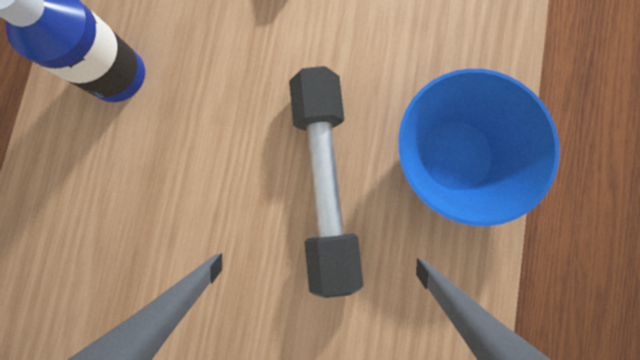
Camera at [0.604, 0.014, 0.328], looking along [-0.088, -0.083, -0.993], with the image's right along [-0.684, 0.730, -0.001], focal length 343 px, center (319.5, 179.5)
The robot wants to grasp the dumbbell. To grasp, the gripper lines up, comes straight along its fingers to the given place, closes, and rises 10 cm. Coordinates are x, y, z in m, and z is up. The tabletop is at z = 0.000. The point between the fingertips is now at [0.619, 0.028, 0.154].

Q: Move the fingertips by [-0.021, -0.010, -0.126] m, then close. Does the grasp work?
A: No
